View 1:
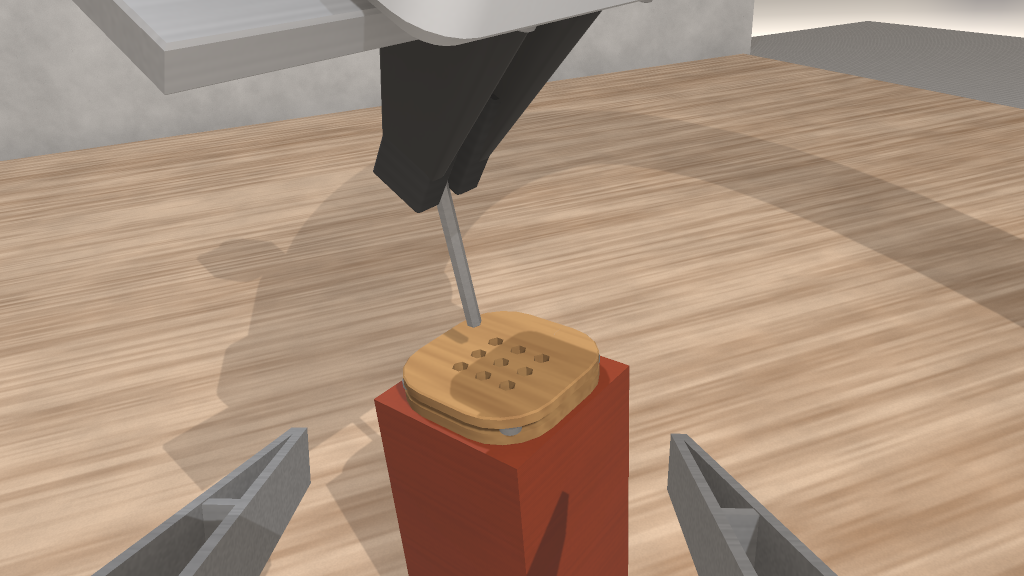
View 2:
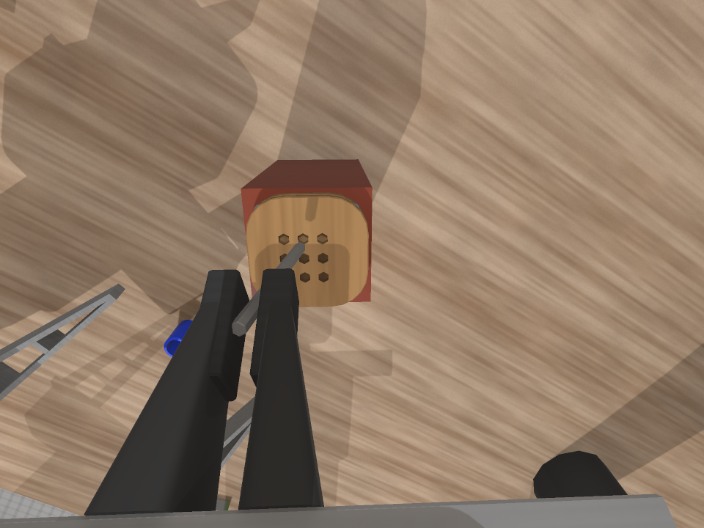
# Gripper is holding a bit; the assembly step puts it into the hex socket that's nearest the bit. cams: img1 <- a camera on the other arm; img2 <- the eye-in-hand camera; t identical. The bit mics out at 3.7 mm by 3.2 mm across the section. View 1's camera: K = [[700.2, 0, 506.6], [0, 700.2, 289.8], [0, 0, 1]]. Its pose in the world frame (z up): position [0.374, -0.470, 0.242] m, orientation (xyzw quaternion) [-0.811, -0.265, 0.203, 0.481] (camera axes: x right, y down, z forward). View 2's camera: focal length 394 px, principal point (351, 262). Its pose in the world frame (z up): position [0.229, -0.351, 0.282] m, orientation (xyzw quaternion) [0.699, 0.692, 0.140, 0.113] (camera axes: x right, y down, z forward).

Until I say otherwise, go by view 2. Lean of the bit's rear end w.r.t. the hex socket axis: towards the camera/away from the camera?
away
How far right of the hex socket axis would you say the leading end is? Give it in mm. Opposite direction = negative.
-0.2
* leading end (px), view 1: (474, 323)
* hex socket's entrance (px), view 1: (478, 353)
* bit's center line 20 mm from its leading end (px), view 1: (457, 254)
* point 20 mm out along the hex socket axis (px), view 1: (470, 282)
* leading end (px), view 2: (300, 246)
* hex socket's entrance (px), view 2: (303, 239)
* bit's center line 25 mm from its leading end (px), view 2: (278, 276)
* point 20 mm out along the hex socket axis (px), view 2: (298, 258)
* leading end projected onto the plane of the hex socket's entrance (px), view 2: (302, 239)
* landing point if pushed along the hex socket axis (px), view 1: (478, 354)
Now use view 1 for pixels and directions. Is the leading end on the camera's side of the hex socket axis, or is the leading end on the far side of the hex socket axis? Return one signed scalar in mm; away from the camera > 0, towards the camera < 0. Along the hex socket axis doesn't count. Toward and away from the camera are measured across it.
-0.1
